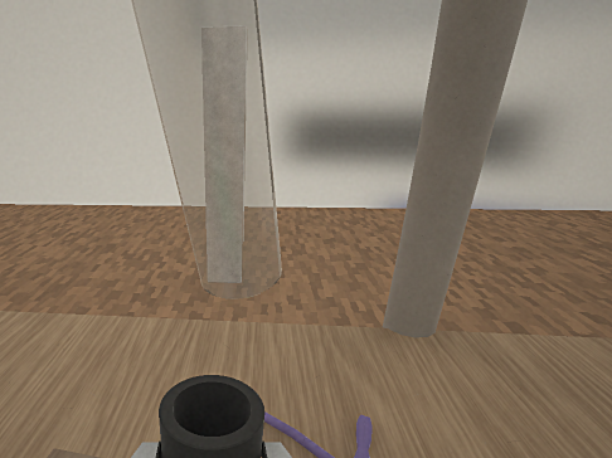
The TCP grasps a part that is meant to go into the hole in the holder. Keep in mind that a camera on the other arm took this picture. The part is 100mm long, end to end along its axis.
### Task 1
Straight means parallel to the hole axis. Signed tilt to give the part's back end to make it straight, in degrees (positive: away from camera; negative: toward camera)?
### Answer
+11°

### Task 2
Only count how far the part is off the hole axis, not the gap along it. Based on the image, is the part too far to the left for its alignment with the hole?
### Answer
No

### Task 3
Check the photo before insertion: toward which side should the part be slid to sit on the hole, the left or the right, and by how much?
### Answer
The left, 7.2 mm

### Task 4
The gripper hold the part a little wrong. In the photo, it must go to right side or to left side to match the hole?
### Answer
Left side

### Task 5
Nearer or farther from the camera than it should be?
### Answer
farther

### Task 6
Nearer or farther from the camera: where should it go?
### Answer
nearer

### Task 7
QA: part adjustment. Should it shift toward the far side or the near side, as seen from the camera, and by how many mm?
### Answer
Near side, 7.0 mm

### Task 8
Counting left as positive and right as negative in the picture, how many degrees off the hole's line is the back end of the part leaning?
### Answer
10°

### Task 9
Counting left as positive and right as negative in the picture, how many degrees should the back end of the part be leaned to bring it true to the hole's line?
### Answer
-10°

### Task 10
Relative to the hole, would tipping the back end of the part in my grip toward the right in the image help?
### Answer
Yes
